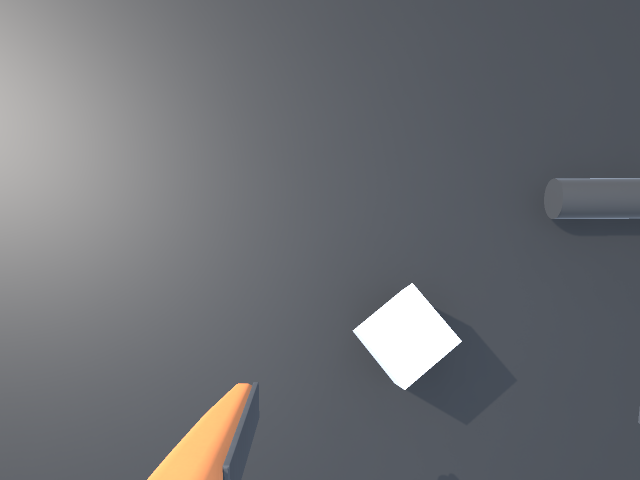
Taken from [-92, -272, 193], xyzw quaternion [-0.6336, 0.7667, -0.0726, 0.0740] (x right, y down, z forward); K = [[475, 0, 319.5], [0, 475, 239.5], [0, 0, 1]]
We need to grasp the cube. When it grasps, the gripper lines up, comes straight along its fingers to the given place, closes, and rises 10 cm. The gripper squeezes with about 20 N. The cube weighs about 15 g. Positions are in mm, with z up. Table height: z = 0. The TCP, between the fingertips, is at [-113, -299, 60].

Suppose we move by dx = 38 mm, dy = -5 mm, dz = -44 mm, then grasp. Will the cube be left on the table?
Yes

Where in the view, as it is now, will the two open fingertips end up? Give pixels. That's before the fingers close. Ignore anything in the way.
[273, 278] and [543, 279]

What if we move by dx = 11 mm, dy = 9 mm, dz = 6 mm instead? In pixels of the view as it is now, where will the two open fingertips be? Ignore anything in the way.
[216, 367] and [606, 371]

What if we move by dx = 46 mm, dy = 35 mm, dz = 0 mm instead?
[112, 256] and [464, 257]
